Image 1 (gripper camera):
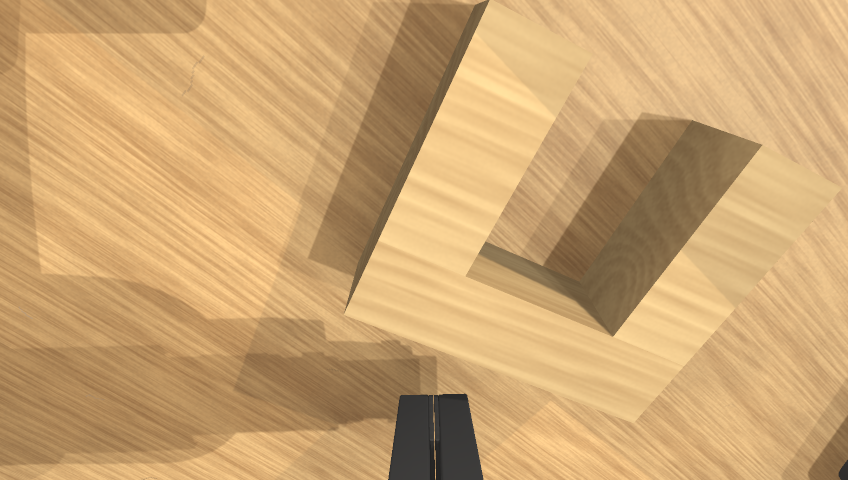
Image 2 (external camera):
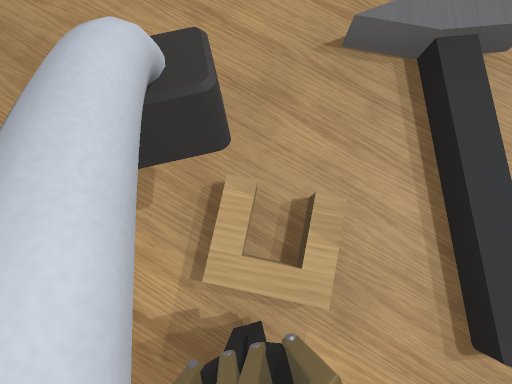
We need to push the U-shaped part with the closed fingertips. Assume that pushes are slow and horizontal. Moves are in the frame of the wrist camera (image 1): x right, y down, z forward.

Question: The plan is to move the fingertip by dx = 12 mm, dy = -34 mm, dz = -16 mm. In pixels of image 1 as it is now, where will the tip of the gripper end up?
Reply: (486, 305)

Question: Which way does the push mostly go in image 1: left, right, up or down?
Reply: up

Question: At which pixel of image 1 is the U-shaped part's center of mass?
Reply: (548, 249)

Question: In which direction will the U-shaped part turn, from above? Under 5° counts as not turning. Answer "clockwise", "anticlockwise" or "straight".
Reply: clockwise

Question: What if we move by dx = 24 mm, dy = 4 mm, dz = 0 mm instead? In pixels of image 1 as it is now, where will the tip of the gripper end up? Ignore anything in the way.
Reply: (525, 443)

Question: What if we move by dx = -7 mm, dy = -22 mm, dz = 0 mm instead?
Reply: (408, 342)
